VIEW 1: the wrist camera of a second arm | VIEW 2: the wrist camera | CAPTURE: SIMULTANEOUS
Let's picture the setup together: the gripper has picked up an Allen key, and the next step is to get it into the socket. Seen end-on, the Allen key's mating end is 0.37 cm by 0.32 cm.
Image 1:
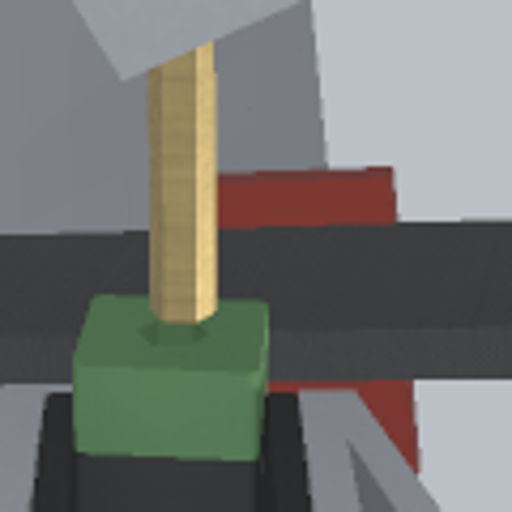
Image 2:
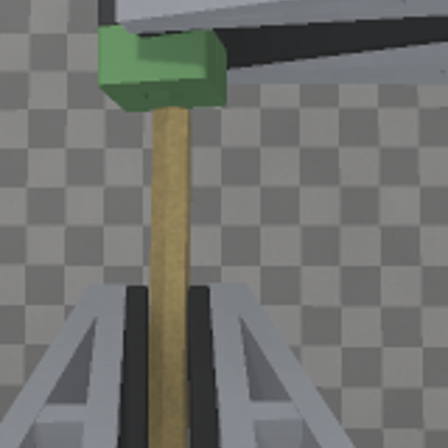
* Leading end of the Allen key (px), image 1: (182, 314)
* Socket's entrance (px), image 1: (173, 332)
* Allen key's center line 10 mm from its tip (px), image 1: (181, 150)
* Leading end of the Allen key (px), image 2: (172, 109)
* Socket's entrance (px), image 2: (164, 95)
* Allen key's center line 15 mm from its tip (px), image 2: (170, 271)
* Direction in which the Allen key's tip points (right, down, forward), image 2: [0.01, -0.97, 0.23]
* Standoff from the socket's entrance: 2 mm
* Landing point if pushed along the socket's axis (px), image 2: (172, 93)
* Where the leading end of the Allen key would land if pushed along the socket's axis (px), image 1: (182, 339)

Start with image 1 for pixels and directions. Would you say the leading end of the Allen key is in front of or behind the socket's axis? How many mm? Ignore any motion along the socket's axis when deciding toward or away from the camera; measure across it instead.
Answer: 1 mm in front

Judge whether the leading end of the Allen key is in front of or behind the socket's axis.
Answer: In front

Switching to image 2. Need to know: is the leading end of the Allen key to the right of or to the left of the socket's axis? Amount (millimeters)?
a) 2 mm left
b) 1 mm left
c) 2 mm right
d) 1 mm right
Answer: d

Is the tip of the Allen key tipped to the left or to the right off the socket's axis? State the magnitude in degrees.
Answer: 1° right

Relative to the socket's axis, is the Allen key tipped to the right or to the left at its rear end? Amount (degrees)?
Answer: 1° left
